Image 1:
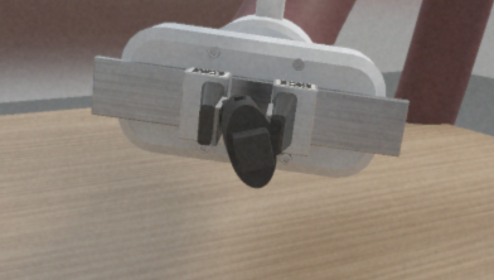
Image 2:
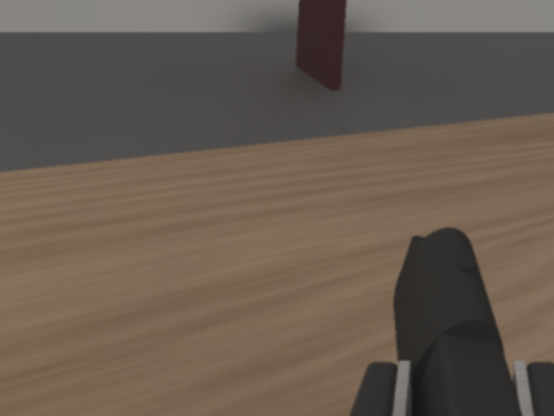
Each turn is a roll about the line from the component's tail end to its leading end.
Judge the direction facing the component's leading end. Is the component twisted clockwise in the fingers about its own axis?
no

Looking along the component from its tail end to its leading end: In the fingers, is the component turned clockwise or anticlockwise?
clockwise
